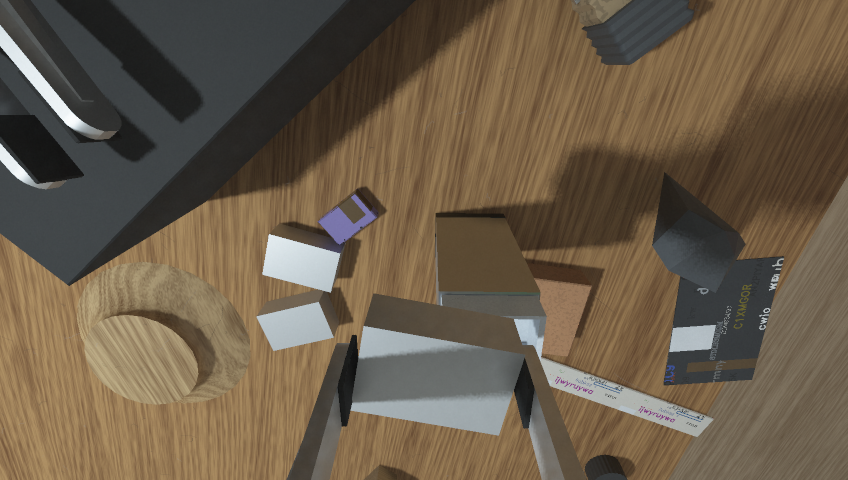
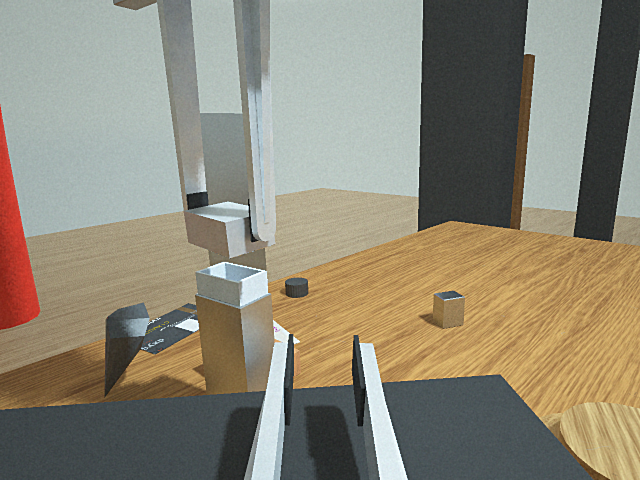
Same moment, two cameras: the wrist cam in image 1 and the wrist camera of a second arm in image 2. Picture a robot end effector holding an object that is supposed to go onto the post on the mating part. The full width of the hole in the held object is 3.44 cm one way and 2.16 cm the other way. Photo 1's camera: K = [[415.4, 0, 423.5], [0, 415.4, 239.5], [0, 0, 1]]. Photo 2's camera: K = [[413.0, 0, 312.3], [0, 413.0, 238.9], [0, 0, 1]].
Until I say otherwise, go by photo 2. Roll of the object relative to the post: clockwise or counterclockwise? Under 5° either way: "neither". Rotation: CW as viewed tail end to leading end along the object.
Clockwise
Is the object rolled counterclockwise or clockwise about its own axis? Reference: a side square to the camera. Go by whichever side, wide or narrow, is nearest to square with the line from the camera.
Counterclockwise
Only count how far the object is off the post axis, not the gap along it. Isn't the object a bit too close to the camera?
Yes
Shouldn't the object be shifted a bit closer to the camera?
No
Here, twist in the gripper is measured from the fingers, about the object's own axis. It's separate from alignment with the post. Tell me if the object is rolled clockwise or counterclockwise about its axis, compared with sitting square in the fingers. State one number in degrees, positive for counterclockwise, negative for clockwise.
-10
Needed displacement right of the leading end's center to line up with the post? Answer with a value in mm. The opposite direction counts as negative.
-1
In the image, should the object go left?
Yes
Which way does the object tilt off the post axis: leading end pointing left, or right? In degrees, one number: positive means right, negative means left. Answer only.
1
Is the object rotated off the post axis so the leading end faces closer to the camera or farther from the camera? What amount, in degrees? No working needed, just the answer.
2° farther
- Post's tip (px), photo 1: [492, 342]
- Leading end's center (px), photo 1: [434, 344]
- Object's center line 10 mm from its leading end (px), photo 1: [434, 367]
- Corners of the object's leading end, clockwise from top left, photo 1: [373, 292], [513, 317], [490, 391], [361, 368]
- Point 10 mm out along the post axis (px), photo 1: [496, 362]
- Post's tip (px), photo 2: [230, 271]
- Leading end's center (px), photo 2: [230, 243]
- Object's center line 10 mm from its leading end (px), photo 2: [228, 223]
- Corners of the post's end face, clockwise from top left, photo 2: [195, 271], [224, 261], [266, 271], [238, 282]
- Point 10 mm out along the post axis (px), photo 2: [228, 253]
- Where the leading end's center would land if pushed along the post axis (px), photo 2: [234, 287]
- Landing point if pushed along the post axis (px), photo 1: [434, 301]
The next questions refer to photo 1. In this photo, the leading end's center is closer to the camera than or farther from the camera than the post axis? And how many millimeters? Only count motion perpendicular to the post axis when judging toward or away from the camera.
18 mm closer
